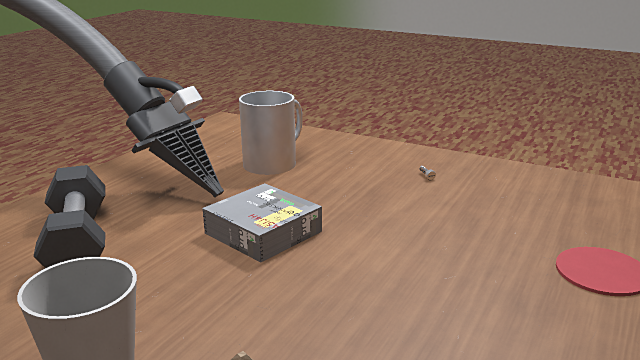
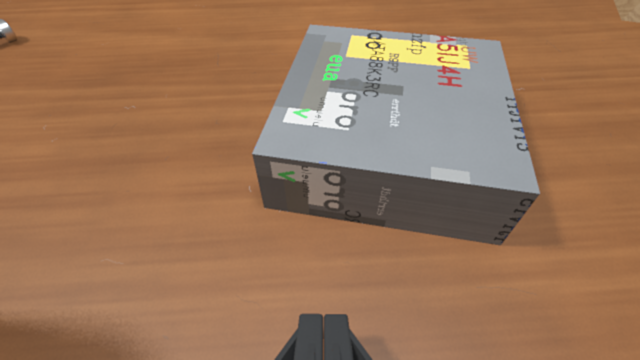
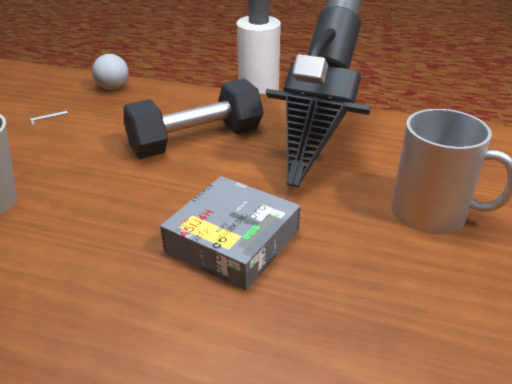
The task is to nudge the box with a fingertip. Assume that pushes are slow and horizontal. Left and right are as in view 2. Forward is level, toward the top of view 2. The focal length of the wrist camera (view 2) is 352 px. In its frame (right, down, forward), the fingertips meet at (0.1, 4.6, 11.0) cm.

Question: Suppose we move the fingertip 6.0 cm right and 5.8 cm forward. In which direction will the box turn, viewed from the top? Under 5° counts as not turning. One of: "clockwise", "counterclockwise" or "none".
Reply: counterclockwise
